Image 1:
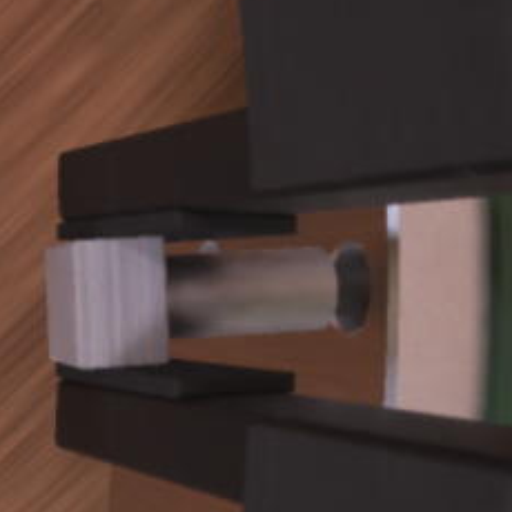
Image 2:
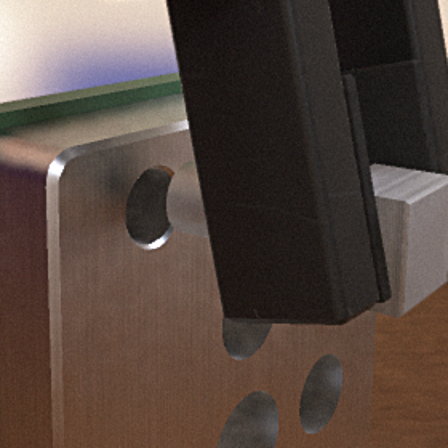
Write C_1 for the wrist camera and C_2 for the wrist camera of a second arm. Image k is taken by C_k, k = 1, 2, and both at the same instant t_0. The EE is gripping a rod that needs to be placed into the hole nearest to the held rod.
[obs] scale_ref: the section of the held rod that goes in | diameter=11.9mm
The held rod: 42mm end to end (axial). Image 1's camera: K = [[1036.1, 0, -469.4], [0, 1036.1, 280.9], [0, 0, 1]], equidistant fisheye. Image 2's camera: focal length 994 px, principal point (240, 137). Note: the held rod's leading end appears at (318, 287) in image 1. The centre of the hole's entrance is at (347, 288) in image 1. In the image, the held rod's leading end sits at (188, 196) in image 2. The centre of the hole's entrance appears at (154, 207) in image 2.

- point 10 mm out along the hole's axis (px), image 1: (294, 287)

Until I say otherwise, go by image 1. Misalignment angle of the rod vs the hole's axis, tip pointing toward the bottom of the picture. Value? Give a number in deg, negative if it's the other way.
-3.2

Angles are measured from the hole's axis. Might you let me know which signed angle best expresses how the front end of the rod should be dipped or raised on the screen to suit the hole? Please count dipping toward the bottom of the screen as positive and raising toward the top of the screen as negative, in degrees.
+3.2°
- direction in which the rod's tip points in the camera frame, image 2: [-0.84, -0.13, 0.53]
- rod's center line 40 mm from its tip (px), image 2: (413, 241)
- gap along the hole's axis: 7.4 mm
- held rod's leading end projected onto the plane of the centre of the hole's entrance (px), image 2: (154, 188)
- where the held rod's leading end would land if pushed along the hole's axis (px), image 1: (357, 288)
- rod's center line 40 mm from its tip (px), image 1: (77, 302)

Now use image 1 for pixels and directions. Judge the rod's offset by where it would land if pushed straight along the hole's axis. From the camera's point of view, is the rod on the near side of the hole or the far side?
The near side.

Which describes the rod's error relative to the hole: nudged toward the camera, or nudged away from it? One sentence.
It's nudged toward the camera.
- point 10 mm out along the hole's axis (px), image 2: (200, 218)
